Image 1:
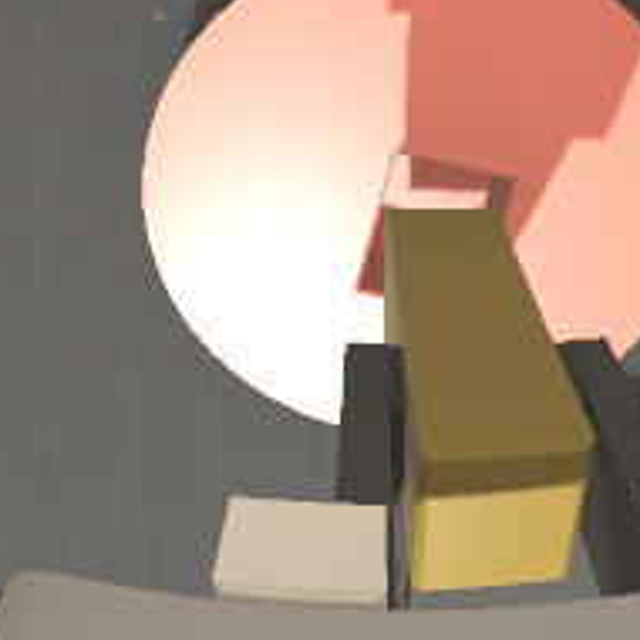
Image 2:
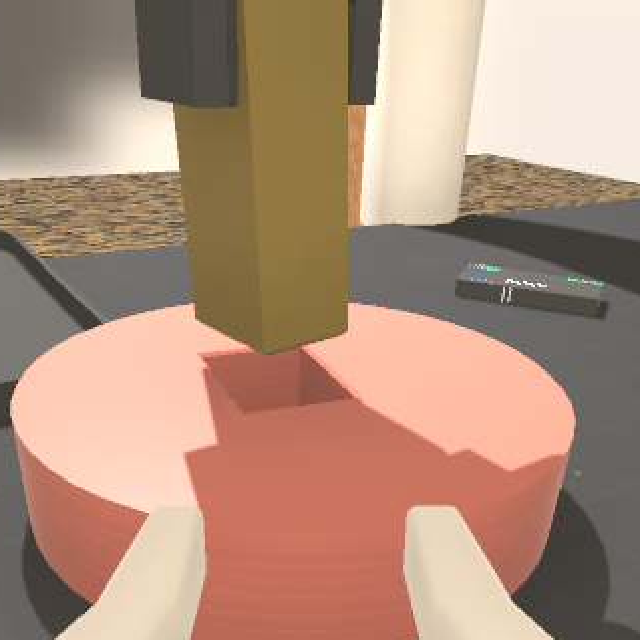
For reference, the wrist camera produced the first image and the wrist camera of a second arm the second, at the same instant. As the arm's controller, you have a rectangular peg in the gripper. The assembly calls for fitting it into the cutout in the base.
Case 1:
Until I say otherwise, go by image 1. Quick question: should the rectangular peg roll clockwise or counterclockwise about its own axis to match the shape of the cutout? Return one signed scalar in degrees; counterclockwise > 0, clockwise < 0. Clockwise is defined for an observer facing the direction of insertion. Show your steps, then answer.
Across its tip, its midline runs from [390, 269] to [485, 267]
Matched to the cutout, that would run from [391, 260] to [483, 276]
So it's rolled about 13° counterclockwise
So: -13

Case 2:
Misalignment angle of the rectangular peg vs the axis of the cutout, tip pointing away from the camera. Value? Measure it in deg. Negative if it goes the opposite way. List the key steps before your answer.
If it were straight, the rectangular peg would be seen about 28° from end-on
It's seen about 31° from end-on
Its back end leans 31 - 28 = 3° away from the camera, so its tip points towards the camera
So: -3

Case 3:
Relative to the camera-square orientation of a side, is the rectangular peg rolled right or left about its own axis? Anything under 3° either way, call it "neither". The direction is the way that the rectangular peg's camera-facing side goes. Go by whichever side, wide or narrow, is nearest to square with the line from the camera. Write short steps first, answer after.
Across its tip, its midline runs from [390, 269] to [485, 267]
Square to the camera, that would run from [391, 278] to [484, 258]
So it's rolled about 13° right
So: right

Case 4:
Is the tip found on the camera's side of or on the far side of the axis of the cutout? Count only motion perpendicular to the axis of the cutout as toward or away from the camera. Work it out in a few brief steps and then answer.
Image 1: tip at [438, 268], cutout at [435, 237]
Image 2: tip at [269, 329], cutout at [275, 374]
Let g be the gap along the axis, d the offset away from image 1's camera, and s the offset to the right in image 1
s ≈ -0.4 mm
In image 1 it looks 6.8 mm out along the axis: 0.44 g + 0.9 d = 6.8
In image 2 it looks 10.1 mm out along the axis: 0.92 g + 0.28 d - 0.26 s = 10.1
Solving: g = 10.1 mm, d = 2.6 mm
So: far side

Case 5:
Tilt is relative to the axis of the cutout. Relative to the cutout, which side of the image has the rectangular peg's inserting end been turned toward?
Left
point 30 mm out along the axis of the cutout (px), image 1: [445, 304]
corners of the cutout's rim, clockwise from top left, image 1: [396, 154], [515, 180], [472, 312], [357, 289]
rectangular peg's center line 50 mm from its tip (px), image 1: [473, 418]
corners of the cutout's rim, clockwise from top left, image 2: [201, 354], [300, 343], [358, 395], [245, 411]
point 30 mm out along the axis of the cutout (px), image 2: [277, 243]
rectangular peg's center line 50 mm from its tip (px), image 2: [256, 83]
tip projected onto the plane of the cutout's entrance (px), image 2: [269, 370]
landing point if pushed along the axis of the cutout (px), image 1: [435, 248]

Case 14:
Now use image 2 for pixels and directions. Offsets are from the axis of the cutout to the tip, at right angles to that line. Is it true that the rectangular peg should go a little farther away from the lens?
No
